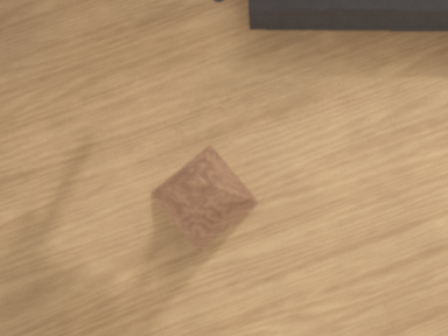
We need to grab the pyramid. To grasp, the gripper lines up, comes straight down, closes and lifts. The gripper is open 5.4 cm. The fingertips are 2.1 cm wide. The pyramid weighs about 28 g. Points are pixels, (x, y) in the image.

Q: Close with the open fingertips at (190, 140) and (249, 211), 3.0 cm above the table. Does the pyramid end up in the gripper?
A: Yes
